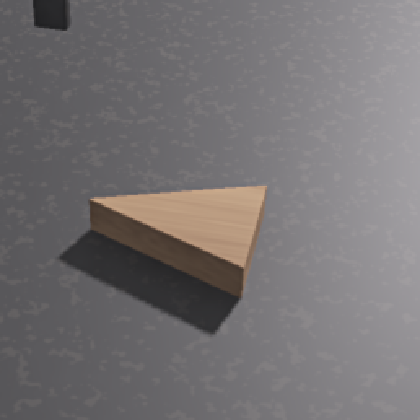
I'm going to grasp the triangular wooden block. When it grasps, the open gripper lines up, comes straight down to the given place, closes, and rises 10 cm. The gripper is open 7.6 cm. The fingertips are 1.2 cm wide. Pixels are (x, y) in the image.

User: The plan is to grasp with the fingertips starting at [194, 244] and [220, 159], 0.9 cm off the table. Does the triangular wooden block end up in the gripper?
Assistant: No.
